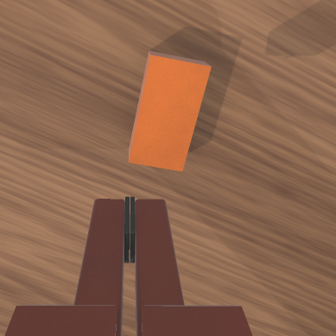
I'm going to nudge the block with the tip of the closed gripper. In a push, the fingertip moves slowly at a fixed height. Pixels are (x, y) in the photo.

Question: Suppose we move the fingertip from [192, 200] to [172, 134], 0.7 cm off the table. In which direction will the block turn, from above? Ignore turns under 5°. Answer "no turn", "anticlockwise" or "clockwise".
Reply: no turn
